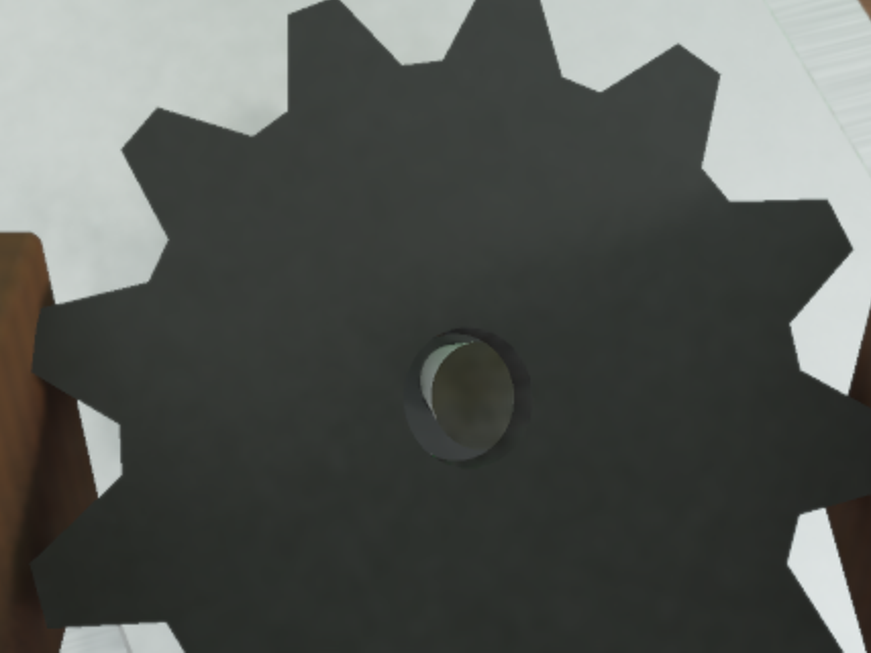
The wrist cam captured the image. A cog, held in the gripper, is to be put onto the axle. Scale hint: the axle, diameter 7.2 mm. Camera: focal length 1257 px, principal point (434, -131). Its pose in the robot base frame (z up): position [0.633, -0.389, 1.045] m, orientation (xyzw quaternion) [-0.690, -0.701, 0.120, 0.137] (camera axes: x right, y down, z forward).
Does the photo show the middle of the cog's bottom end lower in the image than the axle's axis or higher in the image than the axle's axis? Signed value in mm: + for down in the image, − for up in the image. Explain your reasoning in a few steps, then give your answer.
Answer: Leading end at (455, 396), axle at (481, 395)
Gap along the axis ≈ 7.8 mm
Pushed straight on, it lands at (451, 392)
Its miss has a component of 2.6 px up in the image
Scale that way ≈ 15.19 px/mm
Offset = 2.6 / 15.19 = 0.2 mm
Answer: -0.2

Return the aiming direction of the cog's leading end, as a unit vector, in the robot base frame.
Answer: [0.03, -0.04, -1.00]

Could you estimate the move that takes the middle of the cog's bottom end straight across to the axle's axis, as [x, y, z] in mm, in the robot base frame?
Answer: [0.1, 2.2, 0.0]

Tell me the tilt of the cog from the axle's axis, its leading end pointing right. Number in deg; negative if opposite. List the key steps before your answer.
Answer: Leading end at (455, 396)
10 mm back along its center line: (470, 396)
If it were straight, that would be at (463, 401)
The difference has a component of 7.1 px right
At about 17.17 px/mm, that's 7.1 / 17.17 = 0.4 mm
Its tail end leans asin(0.4 / 10) = 2° that way, so its leading end points left
Answer: -2

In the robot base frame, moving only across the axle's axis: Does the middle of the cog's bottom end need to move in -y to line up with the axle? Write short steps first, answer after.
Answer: Move right ≈ 2.1 mm, along [-0.01, 1.00, 0.00]
Move down in the image ≈ 0.2 mm, along [1.00, 0.01, 0.00]
y: 2.1 × 1.0 + 0.2 × 0.01 = 2.1 mm
Answer: No

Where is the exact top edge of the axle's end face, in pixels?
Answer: (480, 341)

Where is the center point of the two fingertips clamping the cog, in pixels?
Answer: (461, 372)

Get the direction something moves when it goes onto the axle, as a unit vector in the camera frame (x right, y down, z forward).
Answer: [-0.03, 0.36, 0.93]

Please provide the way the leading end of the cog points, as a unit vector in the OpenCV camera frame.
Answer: [-0.07, 0.38, 0.92]

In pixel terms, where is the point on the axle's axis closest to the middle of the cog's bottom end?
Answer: (488, 398)
